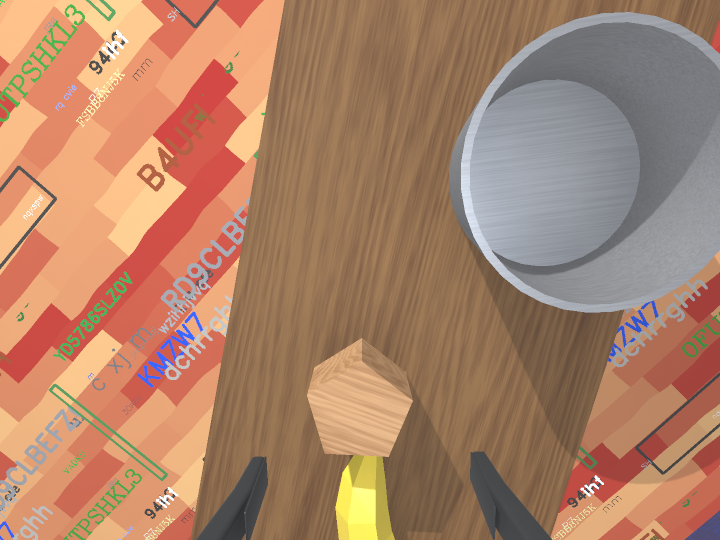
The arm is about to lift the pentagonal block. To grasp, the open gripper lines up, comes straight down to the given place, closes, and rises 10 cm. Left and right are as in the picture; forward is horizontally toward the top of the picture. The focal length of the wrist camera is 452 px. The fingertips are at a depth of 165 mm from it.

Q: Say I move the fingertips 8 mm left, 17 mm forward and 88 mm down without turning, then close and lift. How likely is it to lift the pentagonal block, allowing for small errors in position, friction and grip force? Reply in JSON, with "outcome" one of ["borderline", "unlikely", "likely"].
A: {"outcome": "unlikely"}

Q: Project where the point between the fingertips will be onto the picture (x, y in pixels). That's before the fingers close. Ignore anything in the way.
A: [351, 343]

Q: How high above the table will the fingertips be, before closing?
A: 8 mm
